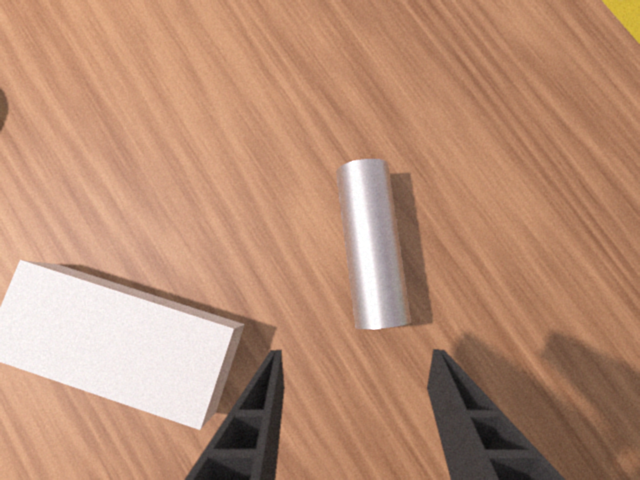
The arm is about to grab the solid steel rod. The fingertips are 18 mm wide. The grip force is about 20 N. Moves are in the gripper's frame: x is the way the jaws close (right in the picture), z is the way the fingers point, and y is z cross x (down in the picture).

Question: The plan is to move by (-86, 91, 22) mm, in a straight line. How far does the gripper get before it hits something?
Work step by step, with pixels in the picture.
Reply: Path of the gripper's tip: (356, 369) to (179, 466)
Height above the table: 127 mm to 57 mm
Nothing is in the way.
Answer: All the way

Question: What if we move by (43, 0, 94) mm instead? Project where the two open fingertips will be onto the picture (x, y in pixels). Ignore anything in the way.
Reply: (376, 242) and (465, 241)

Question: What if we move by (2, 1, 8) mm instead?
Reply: (291, 354) and (429, 354)

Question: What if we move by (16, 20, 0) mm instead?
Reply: (331, 409) and (468, 409)

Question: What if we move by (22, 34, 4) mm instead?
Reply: (345, 425) and (473, 425)
